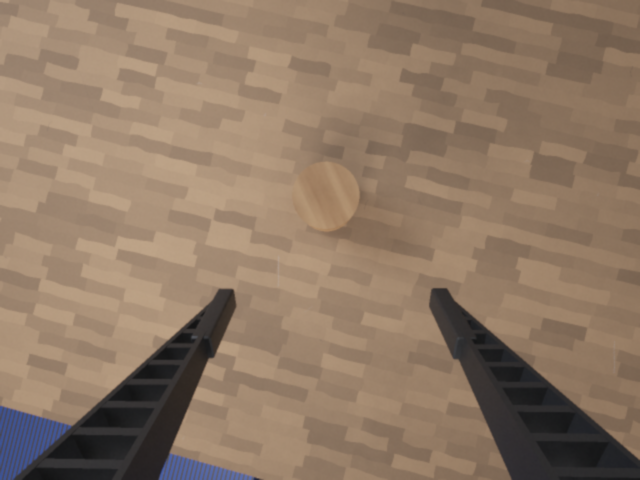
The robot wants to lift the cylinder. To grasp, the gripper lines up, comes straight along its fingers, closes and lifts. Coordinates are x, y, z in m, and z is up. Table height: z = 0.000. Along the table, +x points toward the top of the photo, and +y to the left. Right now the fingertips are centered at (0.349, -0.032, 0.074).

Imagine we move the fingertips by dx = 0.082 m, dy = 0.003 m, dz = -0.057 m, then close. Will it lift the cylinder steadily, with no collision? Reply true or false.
false

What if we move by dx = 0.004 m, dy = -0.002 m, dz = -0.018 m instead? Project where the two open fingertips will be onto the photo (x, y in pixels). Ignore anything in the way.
(250, 282) and (422, 282)

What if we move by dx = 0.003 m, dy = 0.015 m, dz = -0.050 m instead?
(235, 278) and (377, 278)

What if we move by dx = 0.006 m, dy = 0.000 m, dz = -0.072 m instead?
(268, 270) and (395, 269)

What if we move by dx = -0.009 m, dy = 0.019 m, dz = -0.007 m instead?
(200, 314) and (383, 314)
